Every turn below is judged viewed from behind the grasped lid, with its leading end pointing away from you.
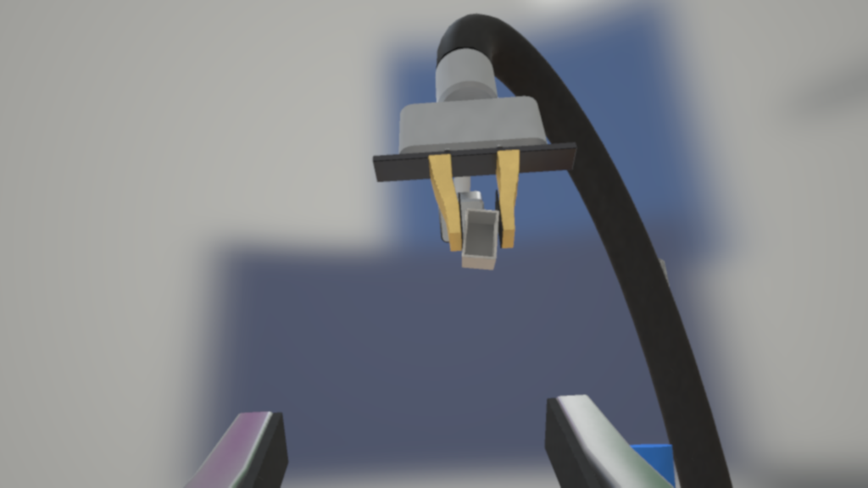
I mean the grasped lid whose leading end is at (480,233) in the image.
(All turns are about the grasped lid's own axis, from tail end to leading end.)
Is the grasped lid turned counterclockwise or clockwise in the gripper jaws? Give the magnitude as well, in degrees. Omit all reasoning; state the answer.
counterclockwise, 9°
